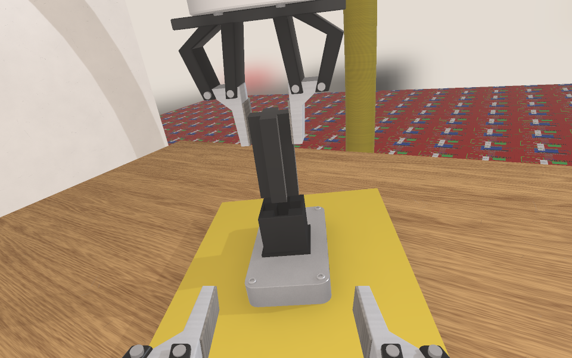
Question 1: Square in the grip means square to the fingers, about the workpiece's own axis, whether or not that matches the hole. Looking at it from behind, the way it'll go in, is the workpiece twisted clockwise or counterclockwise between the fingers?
counterclockwise

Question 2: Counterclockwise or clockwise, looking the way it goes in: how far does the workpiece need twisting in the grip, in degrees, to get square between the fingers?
clockwise, 8.0 degrees

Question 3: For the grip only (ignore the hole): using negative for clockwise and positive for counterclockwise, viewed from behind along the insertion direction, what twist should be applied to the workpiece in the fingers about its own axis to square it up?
-8.0°

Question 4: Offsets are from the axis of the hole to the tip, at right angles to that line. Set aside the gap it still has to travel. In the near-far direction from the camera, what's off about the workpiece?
It's too far from the camera.

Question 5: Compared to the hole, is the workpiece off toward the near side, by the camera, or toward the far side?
Toward the far side, 3.4 mm.

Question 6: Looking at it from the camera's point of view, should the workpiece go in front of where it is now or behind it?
front

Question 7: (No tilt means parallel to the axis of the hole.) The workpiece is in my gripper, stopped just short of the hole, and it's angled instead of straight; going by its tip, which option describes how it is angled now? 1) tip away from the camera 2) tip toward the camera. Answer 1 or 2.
1
